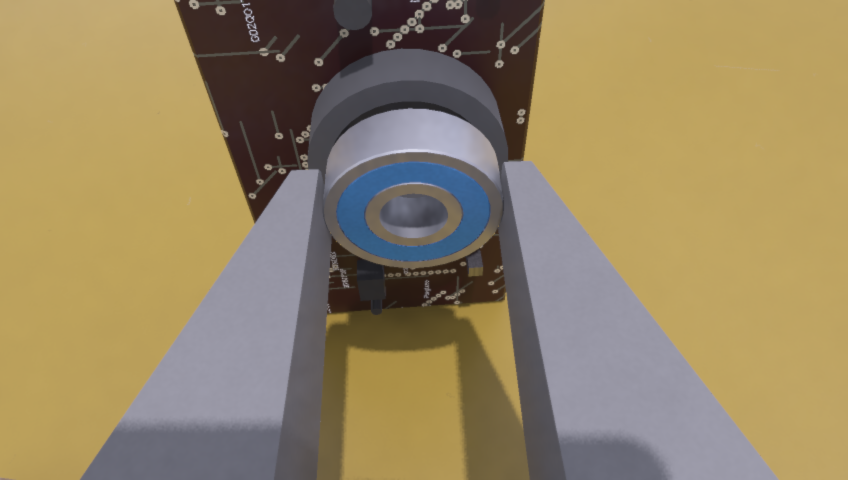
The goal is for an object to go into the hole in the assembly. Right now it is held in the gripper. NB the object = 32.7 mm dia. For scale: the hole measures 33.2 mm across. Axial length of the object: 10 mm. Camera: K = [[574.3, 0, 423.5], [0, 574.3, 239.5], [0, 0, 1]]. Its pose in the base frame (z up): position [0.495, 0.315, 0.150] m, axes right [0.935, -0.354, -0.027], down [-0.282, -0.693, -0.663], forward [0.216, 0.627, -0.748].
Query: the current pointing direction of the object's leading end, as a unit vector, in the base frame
[0.32, 0.94, 0.07]
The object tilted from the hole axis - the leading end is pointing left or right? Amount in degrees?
2° right
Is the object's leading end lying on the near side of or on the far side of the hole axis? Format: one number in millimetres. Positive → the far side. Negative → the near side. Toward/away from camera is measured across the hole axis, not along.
-6.9
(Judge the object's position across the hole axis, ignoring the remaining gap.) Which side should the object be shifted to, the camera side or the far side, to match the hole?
The far side, 6.9 mm.
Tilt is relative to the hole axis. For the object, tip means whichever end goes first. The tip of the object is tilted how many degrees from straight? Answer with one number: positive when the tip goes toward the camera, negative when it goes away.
+4°
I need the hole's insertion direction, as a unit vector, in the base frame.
[0.29, 0.96, 0.00]
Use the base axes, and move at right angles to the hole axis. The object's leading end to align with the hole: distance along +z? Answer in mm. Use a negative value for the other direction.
-6.9
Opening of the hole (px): x=408, y=167
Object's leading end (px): x=412, y=176
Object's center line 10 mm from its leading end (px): x=413, y=216
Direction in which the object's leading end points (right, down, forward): [-0.03, -0.79, 0.61]
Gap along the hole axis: 10.6 mm
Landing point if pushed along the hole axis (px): x=409, y=141
